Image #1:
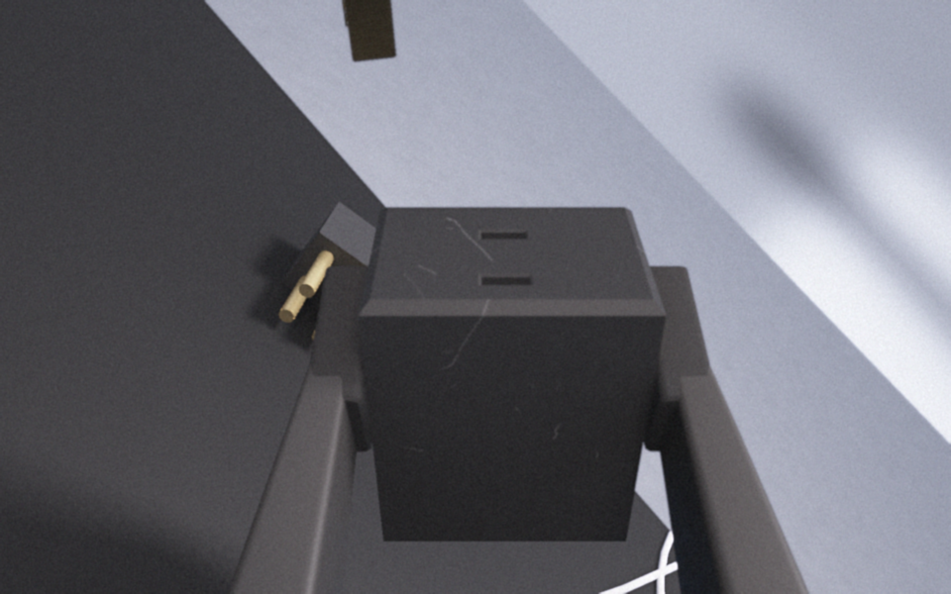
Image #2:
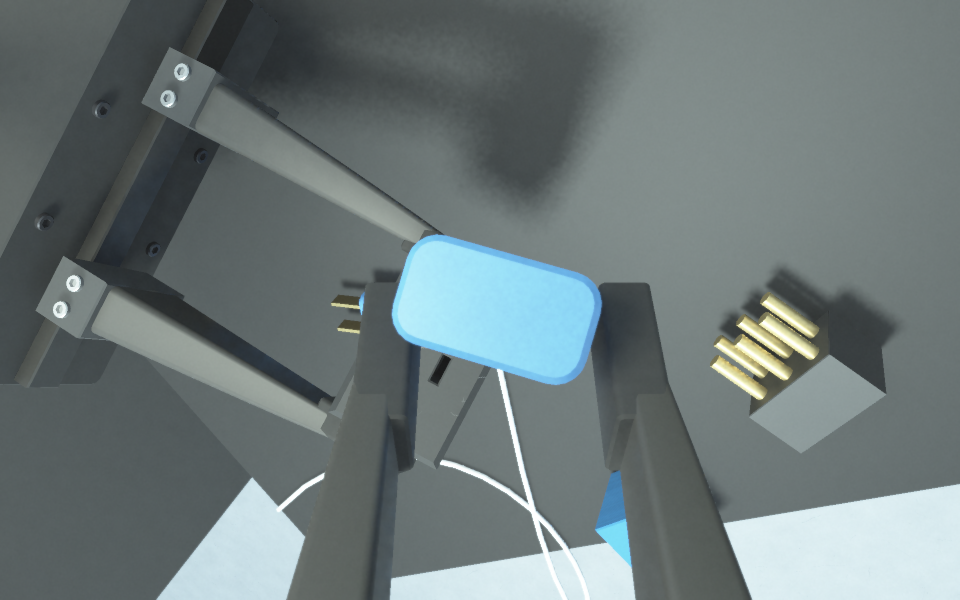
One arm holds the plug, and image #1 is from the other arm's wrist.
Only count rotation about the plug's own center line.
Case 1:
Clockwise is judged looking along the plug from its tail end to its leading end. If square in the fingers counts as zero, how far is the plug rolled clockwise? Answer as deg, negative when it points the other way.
16
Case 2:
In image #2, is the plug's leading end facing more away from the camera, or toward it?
Away
